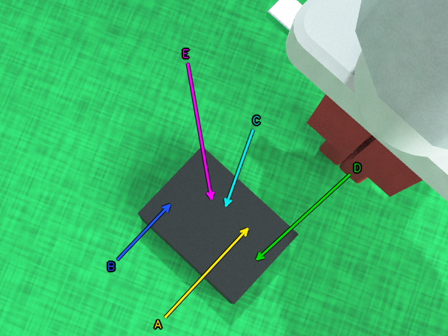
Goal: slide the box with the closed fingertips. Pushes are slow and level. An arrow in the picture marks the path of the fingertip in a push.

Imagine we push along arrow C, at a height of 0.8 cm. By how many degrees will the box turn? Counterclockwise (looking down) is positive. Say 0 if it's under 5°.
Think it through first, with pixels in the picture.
The push goes from [252, 130] to [226, 205].
In the picture, it goes mostly down.
The center of mass is at [216, 226].
The push's line passes through the center of mass.
Pushing down, through the center of mass, slides it with almost no turn.
Answer: 0
